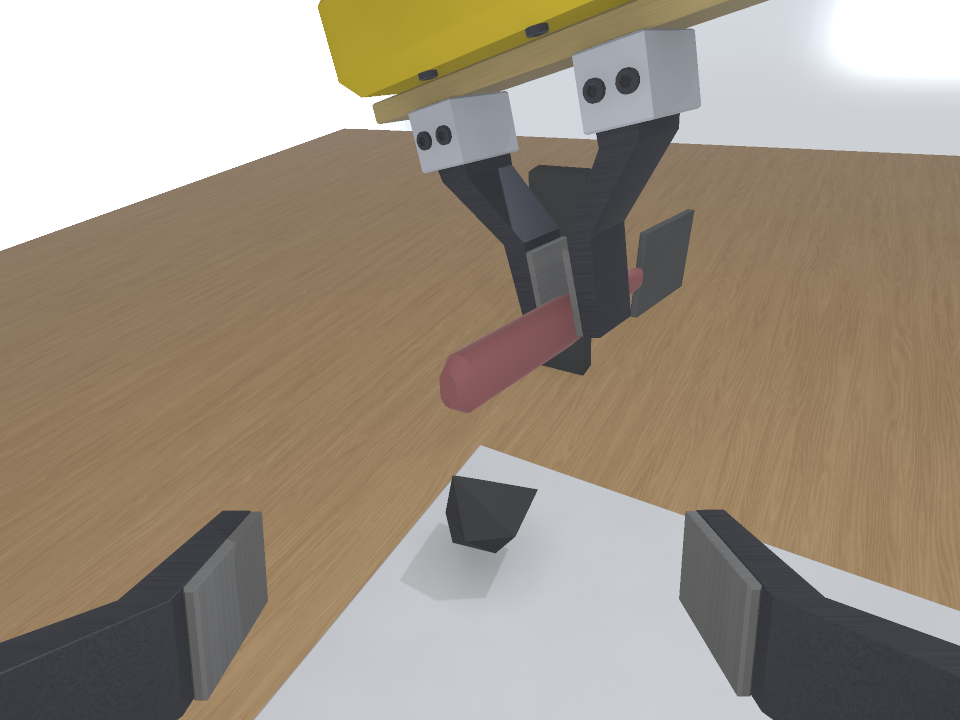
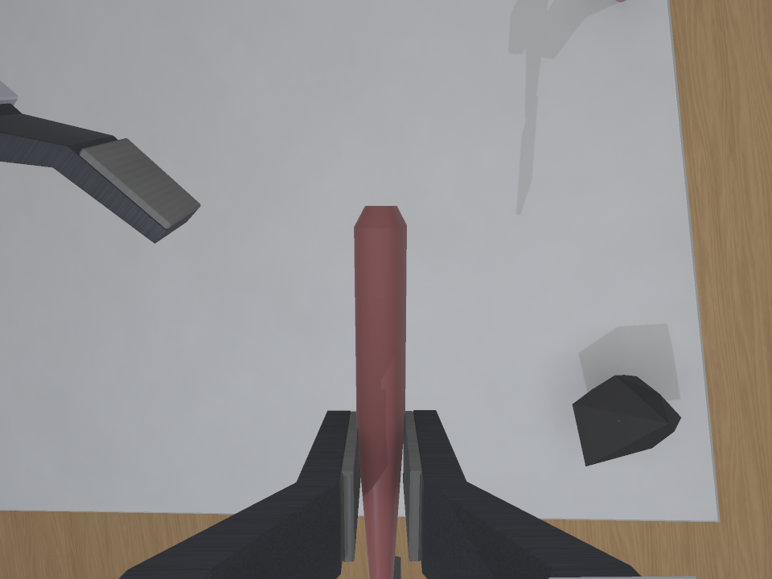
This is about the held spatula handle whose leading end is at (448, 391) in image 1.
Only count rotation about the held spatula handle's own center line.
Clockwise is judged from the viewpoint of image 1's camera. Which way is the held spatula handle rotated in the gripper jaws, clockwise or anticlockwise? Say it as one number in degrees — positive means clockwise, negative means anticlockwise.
15
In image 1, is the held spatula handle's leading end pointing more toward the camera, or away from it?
Toward
